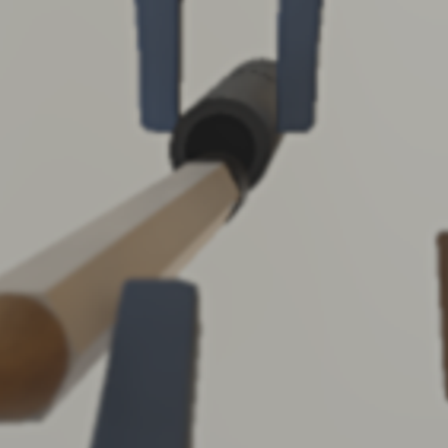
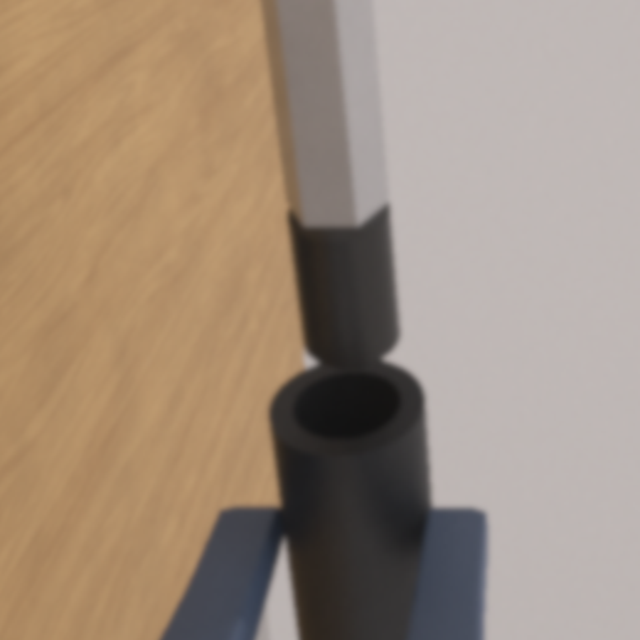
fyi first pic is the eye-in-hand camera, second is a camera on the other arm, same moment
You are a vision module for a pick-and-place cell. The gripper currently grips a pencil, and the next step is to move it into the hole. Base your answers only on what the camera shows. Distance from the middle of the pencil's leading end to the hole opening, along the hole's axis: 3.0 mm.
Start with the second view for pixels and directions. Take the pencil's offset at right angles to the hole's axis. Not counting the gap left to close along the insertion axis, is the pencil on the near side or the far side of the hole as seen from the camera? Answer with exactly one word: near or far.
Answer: far
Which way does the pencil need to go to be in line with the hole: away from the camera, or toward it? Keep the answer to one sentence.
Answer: It needs to go toward the camera.
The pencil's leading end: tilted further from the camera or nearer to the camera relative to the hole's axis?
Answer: further
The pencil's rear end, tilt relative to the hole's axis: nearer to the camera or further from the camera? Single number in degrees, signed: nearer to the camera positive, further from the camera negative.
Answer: 3
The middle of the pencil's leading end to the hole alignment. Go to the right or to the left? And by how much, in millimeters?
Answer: left, 0.9 mm
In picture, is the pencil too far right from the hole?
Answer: Yes
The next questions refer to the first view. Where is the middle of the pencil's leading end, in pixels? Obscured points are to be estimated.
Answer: [216, 185]
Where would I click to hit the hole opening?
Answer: [220, 149]
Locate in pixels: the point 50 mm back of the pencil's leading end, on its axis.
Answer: [169, 224]
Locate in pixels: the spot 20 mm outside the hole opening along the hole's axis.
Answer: [204, 169]
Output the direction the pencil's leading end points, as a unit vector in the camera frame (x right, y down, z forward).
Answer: [-0.01, 0.15, 0.99]
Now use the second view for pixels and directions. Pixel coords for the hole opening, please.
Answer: [347, 404]
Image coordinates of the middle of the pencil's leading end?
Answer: [352, 345]
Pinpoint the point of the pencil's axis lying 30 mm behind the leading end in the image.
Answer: [319, 26]
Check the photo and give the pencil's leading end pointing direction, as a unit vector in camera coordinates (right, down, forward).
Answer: [0.00, 0.86, 0.52]
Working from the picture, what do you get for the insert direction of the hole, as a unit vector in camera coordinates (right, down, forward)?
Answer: [0.00, 0.88, 0.47]
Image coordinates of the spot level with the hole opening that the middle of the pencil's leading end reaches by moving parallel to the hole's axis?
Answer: [355, 374]
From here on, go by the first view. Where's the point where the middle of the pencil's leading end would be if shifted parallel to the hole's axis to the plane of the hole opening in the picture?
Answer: [218, 182]
